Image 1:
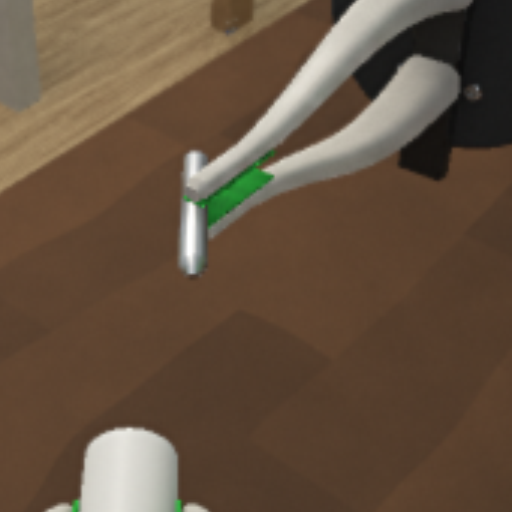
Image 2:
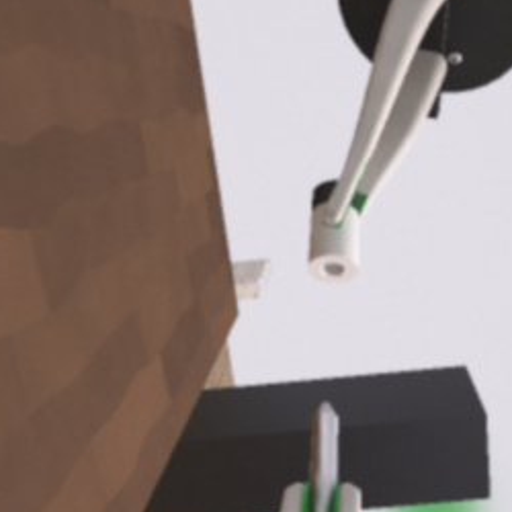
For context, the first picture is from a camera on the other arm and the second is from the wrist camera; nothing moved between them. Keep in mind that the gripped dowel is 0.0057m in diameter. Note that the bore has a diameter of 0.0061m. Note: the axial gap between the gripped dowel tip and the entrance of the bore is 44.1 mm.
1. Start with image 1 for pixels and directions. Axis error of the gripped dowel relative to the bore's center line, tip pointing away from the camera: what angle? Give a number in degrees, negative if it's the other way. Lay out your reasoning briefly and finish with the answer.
Tip at [192, 276]
30 mm back along its center line: [195, 186]
If it were straight, that would be at [191, 187]
The difference has a component of 1.0 px towards the camera
At about 3.86 px/mm, that's 1.0 / 3.86 = 0.3 mm
Its back end leans asin(0.3 / 30) = 1° that way, so its tip points away from the camera
Answer: 1
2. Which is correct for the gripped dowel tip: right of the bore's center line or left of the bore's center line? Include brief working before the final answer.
Tip at [192, 276], bore at [131, 460]
Gap along the axis ≈ 44.1 mm
Pushed straight in, it lands at [193, 459]
Its miss has a component of 61.6 px right
Scale that way ≈ 6.54 px/mm
Offset = 61.6 / 6.54 = 9.4 mm
Answer: Right
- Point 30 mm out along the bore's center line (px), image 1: [139, 327]
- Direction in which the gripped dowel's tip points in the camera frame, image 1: [-0.05, 0.58, -0.81]
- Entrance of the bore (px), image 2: [333, 270]
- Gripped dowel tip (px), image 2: [325, 404]
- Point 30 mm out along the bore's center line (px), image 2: [329, 367]
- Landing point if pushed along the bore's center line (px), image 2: [331, 249]
